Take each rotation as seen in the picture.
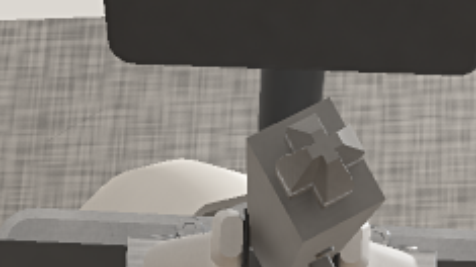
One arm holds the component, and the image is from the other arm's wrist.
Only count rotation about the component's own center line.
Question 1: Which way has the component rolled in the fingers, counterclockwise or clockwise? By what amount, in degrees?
counterclockwise, 31°

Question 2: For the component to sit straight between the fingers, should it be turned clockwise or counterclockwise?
clockwise
